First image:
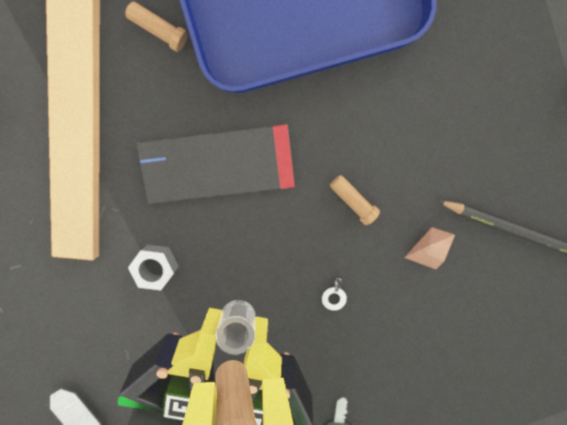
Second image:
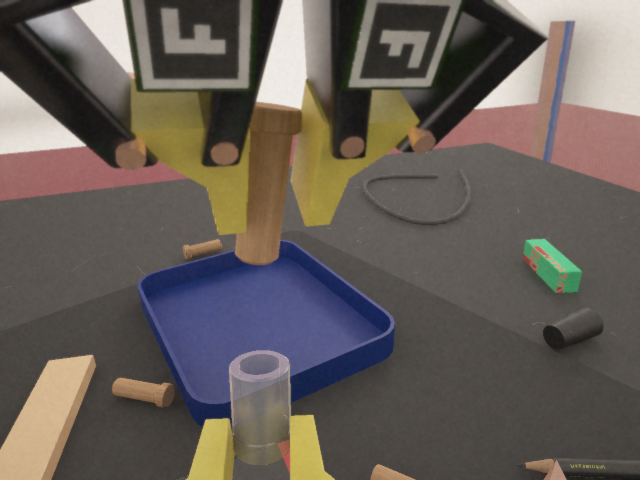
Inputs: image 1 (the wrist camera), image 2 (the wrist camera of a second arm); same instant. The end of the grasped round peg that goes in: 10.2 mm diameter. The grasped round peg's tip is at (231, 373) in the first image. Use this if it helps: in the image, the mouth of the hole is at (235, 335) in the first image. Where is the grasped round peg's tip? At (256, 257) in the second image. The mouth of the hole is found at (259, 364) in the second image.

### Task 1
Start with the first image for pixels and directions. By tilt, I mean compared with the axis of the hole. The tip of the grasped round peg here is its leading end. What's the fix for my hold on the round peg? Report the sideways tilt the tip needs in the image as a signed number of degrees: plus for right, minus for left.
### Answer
8°
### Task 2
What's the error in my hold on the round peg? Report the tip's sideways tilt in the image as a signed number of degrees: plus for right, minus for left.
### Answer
-8°
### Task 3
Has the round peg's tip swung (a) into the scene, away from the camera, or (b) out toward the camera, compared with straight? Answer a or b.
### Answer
b
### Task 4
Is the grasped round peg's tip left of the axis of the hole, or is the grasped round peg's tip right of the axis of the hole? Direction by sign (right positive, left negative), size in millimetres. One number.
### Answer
0
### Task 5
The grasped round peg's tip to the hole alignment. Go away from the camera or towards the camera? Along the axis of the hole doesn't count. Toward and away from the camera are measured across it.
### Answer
Towards
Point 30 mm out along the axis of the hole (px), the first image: (231, 368)
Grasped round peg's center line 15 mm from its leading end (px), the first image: (234, 402)
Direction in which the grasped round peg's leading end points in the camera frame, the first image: [-0.19, -0.18, 0.97]
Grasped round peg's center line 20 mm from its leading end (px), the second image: (264, 176)
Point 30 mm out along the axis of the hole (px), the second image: (255, 252)
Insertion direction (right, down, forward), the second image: [0.00, 0.97, 0.24]
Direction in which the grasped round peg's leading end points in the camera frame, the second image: [-0.14, 0.93, 0.33]
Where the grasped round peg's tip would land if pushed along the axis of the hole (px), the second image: (260, 367)
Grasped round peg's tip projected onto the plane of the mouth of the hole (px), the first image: (235, 340)
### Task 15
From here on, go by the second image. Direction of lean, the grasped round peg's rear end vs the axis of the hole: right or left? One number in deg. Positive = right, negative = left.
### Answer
7
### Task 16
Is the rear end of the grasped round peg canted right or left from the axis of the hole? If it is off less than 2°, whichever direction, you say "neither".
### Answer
Right
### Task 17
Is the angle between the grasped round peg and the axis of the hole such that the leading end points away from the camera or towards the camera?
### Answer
Away
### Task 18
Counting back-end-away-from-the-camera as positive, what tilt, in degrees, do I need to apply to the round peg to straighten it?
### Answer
7 degrees
